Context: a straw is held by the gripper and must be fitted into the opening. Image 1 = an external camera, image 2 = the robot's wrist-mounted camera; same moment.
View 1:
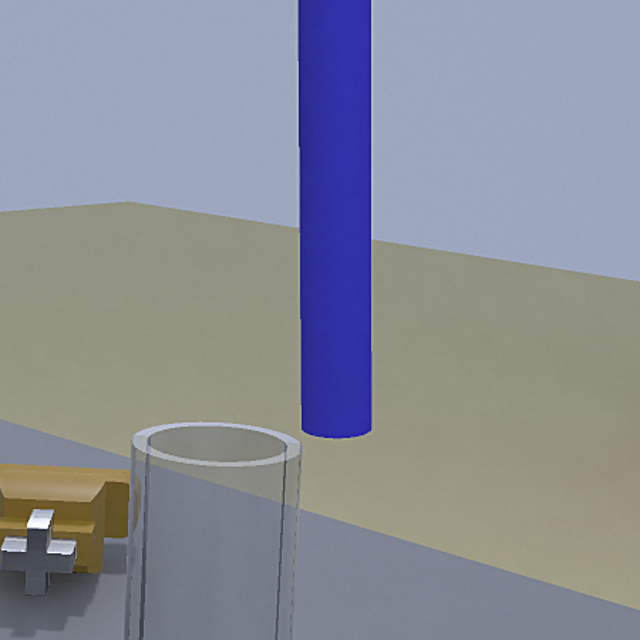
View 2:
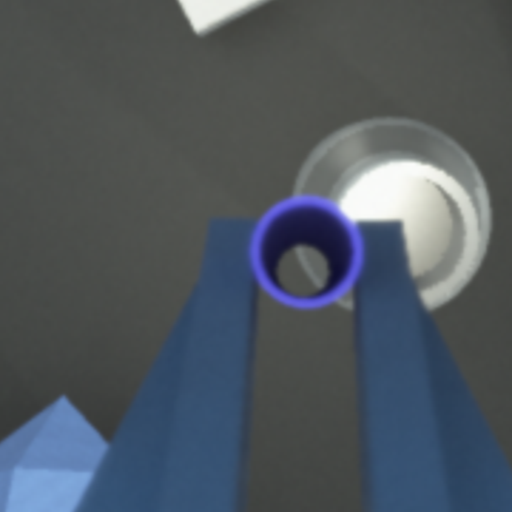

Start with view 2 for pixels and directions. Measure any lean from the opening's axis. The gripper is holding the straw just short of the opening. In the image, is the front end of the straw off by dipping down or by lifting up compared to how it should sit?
down
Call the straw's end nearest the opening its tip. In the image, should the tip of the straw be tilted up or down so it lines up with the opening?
up
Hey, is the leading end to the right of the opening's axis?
No
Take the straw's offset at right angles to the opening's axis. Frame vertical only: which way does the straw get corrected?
Toward the top
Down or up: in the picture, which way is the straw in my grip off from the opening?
down
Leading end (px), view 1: x=336, y=428
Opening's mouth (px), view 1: x=217, y=443
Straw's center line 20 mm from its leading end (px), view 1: x=335, y=264
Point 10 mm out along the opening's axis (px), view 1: x=220, y=365
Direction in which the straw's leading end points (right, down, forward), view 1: [0.02, 0.99, 0.17]
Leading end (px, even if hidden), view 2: x=302, y=271
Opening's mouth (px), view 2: x=407, y=234
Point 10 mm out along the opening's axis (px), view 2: x=410, y=237
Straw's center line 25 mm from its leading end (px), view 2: x=303, y=269
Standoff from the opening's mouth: 4.7 mm
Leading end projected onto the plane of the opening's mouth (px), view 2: x=302, y=269
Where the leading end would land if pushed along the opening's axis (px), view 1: x=334, y=466
